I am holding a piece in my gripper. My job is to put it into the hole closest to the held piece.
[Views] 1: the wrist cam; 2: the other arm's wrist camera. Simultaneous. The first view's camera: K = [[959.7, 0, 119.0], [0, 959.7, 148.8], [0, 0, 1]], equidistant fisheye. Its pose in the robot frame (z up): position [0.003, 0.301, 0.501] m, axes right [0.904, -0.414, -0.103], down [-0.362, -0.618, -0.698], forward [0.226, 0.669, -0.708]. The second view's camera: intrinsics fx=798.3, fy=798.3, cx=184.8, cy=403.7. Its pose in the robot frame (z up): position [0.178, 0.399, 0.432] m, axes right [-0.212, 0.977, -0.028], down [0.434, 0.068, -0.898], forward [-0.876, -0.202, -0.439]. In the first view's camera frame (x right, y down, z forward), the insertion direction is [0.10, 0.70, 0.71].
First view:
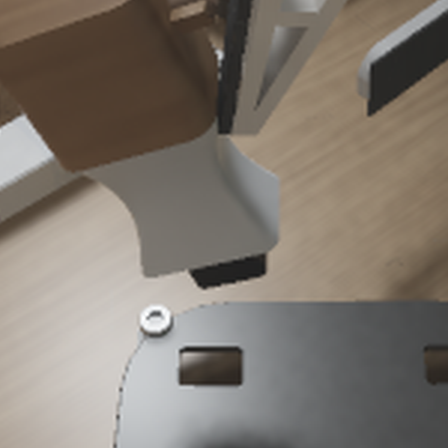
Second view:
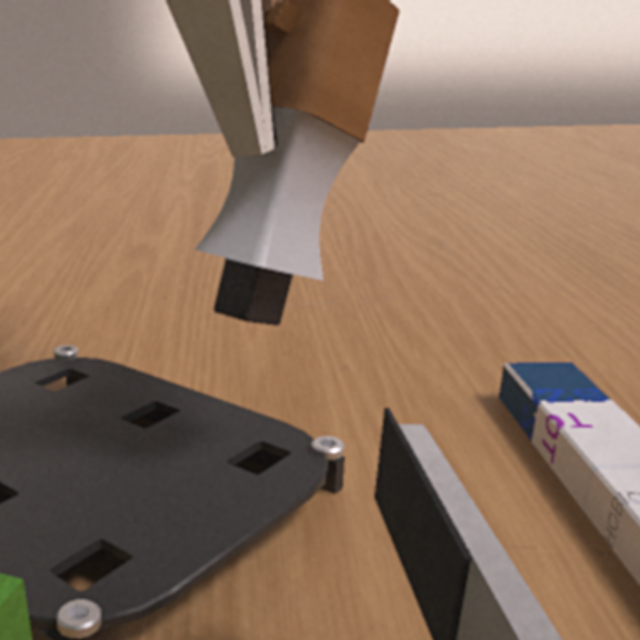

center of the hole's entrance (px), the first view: (210, 366)
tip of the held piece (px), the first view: (234, 264)
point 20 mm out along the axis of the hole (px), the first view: (207, 301)
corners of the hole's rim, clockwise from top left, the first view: (179, 346), (243, 347), (243, 386), (177, 385)
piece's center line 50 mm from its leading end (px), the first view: (82, 16)
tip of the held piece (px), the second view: (246, 319)
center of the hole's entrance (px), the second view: (259, 457)
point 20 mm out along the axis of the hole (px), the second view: (260, 363)
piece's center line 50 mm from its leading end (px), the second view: (321, 22)
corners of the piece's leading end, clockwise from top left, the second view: (212, 311), (247, 316), (280, 326), (245, 322)
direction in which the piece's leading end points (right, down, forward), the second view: [-0.23, 0.95, 0.20]
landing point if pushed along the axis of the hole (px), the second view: (245, 466)
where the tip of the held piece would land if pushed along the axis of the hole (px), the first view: (235, 366)

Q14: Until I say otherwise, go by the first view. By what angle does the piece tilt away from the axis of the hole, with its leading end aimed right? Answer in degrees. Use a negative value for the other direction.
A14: 20

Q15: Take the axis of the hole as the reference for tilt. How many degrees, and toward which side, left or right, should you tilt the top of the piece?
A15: 20 degrees, right

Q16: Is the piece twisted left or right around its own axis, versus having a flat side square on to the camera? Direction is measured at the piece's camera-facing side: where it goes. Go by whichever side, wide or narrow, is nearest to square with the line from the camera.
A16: left

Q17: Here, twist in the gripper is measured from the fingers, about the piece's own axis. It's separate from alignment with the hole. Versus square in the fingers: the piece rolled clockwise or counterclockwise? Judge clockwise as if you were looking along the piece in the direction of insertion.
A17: clockwise

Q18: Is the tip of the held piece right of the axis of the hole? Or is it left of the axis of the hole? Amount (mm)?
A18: right, 4.4 mm

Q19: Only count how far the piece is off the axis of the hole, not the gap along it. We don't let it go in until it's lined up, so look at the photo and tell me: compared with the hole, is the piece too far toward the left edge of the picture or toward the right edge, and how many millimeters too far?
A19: Toward the right edge, 4.4 mm

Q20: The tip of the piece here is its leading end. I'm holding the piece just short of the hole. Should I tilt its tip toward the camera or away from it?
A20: Away from the camera.

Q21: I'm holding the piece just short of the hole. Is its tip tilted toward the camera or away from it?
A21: Toward the camera.

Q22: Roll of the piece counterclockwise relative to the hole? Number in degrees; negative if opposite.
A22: 0

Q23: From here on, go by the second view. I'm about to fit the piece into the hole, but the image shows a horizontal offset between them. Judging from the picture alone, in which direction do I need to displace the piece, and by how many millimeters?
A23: Right, 2.6 mm.

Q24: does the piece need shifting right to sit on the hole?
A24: yes
